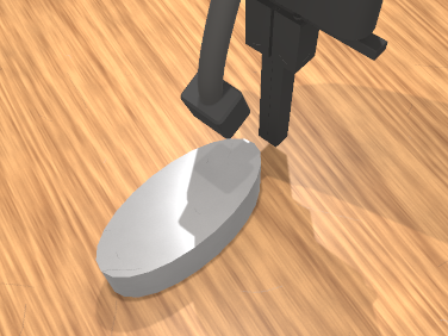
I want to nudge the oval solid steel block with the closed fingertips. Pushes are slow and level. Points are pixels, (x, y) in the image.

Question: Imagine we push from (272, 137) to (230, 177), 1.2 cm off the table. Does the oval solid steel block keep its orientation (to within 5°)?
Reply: Yes
